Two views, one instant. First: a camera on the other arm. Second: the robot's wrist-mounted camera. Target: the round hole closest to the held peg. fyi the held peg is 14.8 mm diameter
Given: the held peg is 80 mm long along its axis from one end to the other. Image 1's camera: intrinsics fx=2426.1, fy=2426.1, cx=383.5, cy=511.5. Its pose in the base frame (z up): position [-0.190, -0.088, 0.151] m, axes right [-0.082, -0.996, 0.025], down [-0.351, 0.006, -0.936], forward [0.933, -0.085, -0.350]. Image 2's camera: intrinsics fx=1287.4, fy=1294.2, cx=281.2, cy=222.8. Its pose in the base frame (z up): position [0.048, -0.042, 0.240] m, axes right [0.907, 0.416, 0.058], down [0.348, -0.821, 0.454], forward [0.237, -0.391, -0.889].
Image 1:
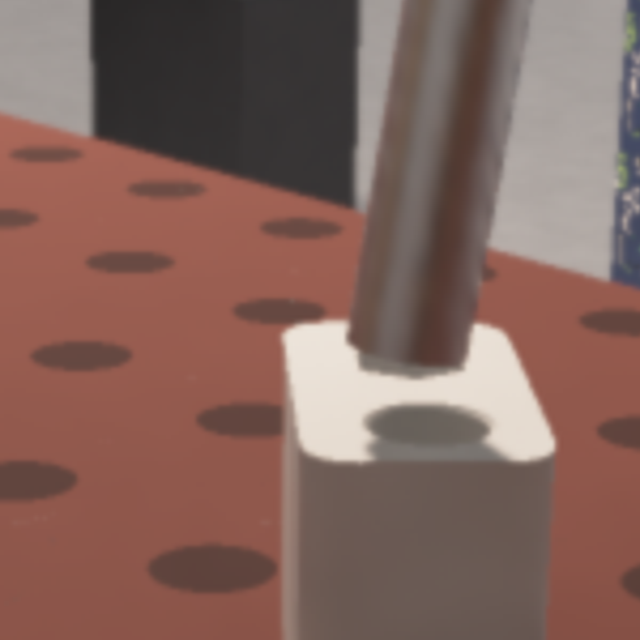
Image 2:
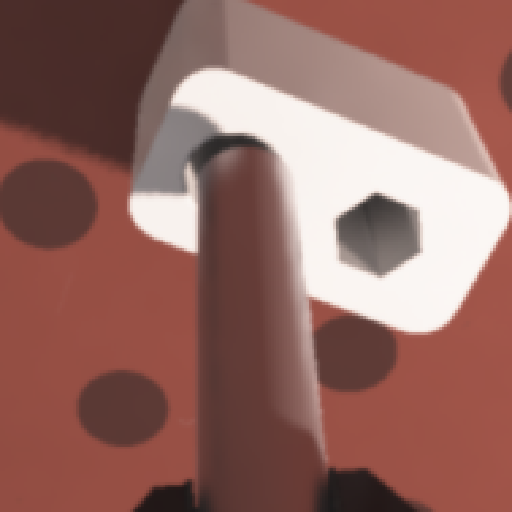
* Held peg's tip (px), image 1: (406, 350)
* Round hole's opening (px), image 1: (429, 423)
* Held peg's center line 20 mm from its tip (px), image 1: (435, 185)
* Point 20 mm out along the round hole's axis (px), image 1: (434, 262)
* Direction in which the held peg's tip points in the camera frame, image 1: [-0.17, 0.95, 0.27]
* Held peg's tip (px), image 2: (245, 188)
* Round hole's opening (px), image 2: (233, 179)
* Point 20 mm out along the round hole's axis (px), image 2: (237, 239)
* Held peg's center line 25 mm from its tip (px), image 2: (251, 296)
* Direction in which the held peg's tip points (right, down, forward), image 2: [-0.06, -0.59, 0.80]
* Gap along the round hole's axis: 0.91 cm
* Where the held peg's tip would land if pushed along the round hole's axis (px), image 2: (243, 163)
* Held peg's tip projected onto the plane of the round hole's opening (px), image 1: (404, 422)

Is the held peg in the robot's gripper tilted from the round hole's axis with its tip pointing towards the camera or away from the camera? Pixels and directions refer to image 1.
Towards

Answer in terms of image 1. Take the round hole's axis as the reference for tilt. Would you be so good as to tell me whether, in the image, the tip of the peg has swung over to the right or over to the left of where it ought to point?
It has swung 8° over to the left.

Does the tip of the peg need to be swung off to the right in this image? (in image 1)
Yes.

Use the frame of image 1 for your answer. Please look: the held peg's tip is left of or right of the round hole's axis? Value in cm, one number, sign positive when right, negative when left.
-0.31
